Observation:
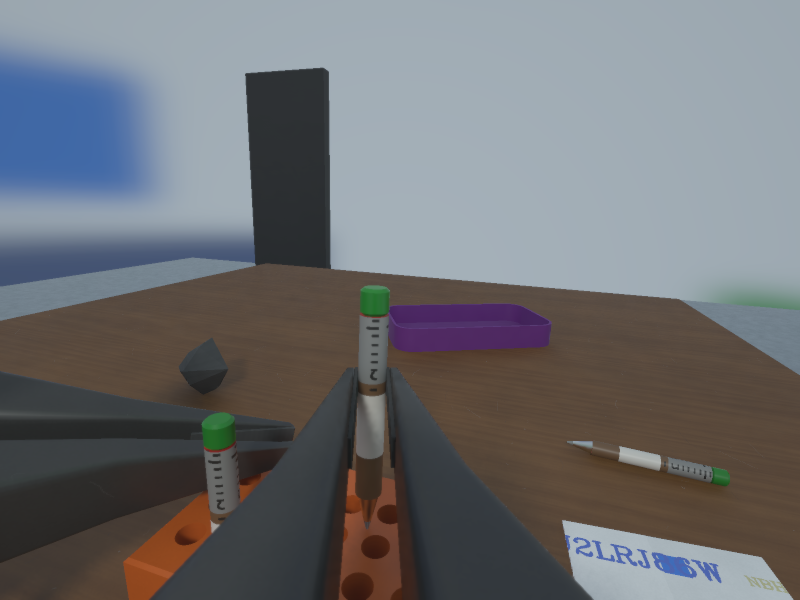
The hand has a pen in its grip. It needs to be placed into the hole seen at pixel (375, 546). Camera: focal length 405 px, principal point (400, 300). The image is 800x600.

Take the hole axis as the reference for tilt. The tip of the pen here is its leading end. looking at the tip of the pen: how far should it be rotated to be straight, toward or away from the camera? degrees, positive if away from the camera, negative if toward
+2°

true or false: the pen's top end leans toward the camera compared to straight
false

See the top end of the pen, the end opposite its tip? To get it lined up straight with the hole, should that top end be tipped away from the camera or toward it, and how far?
Toward the camera, 2 degrees.

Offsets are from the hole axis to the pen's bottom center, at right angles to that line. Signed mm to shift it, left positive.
-3.0 mm

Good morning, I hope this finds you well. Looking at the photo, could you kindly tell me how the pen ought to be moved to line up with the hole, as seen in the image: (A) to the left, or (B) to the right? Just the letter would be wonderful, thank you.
B

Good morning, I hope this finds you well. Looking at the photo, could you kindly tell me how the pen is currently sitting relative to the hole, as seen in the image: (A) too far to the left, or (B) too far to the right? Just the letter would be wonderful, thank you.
A

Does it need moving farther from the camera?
No.

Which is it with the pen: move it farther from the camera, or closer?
Move it closer to the camera, 7.7 mm.

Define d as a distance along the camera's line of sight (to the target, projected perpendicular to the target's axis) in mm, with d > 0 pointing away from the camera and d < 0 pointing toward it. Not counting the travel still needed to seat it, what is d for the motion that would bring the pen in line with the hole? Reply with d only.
-7.7
